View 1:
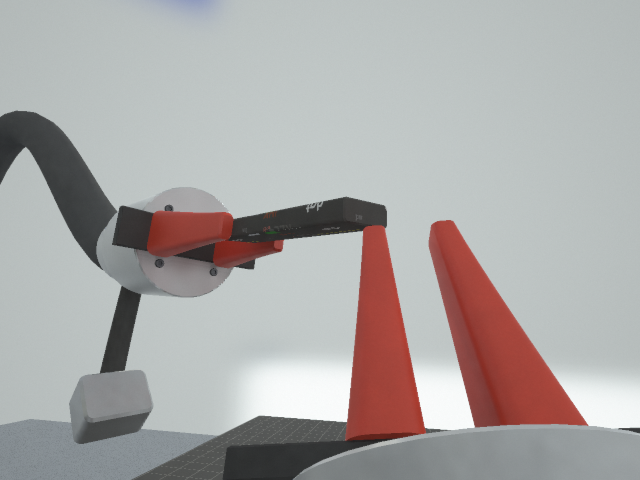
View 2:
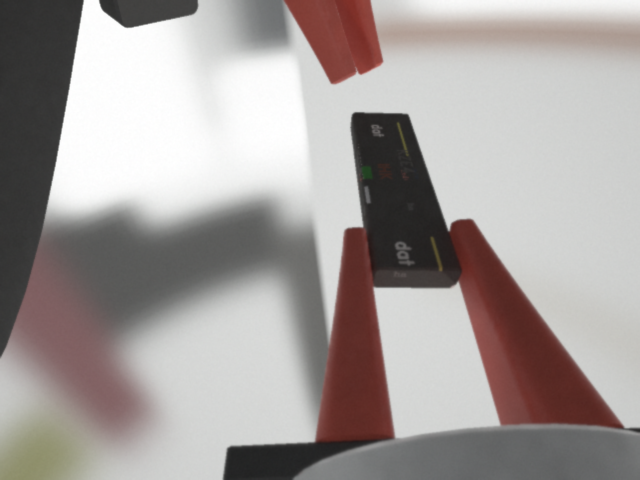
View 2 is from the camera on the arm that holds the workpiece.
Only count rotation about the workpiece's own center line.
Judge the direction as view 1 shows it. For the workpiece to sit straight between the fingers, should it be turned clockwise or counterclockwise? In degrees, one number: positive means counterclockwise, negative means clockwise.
-7
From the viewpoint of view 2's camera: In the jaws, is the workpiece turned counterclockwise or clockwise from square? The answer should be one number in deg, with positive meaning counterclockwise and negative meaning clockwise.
-7
